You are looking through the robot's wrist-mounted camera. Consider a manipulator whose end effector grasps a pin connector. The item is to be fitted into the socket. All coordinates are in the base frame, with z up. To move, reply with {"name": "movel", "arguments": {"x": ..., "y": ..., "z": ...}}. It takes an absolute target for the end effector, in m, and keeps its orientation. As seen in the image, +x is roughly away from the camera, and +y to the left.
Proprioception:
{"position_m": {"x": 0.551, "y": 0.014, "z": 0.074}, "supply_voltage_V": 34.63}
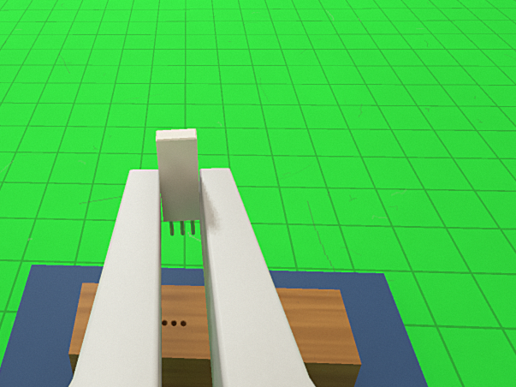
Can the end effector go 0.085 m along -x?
{"name": "movel", "arguments": {"x": 0.466, "y": 0.014, "z": 0.074}}

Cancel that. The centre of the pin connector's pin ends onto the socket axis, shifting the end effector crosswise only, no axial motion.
{"name": "movel", "arguments": {"x": 0.548, "y": 0.016, "z": 0.074}}
